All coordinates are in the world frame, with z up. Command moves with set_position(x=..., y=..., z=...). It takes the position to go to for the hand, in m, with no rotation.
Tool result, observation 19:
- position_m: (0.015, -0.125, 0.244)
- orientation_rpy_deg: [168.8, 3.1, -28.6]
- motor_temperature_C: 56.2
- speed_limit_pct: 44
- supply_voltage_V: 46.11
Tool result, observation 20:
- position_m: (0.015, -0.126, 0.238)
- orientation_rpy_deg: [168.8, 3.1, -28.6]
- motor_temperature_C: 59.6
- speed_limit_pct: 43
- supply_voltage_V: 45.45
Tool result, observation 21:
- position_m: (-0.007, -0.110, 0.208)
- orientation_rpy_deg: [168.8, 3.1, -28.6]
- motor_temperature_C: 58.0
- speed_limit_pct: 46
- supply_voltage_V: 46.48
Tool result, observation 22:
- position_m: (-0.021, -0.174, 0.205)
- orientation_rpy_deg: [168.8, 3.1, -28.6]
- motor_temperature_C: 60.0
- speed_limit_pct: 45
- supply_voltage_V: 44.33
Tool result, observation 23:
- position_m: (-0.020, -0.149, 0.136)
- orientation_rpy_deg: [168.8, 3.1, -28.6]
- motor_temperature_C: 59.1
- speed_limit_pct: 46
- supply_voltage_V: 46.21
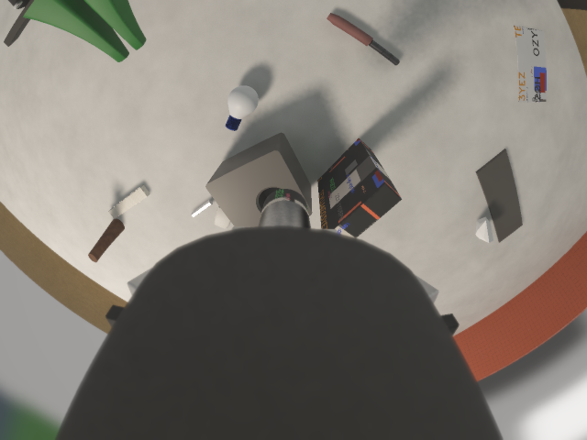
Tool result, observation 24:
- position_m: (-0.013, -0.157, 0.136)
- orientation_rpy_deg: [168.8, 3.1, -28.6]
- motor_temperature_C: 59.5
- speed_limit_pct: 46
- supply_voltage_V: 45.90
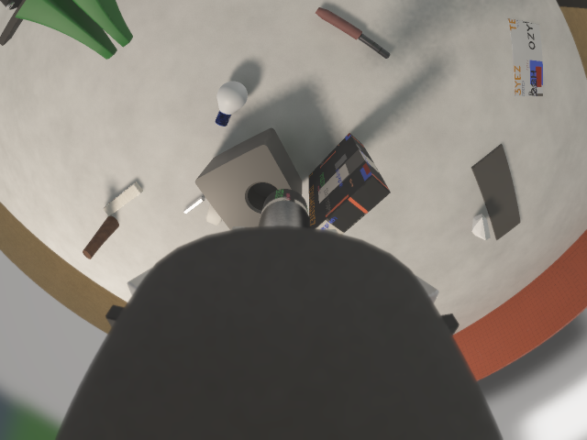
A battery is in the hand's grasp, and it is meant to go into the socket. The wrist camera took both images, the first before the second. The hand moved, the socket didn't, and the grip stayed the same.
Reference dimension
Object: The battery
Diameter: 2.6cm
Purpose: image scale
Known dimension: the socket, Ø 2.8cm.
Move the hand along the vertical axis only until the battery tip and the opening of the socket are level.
set_position(x=-0.013, y=-0.157, z=0.082)

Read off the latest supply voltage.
45.90 V

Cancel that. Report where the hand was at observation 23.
(-0.020, -0.149, 0.136)
